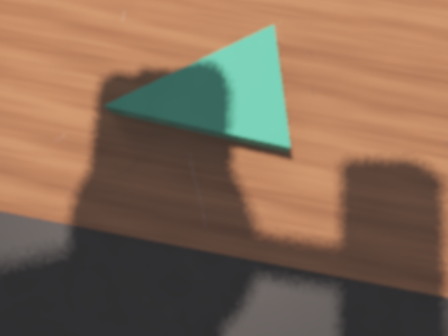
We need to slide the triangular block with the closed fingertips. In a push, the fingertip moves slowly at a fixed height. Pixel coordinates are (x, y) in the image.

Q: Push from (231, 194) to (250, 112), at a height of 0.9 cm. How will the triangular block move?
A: It slides, and turns counterclockwise by about 25° (seen from above).

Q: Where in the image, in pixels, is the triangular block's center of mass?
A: (223, 95)

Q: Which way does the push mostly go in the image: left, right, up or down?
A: up
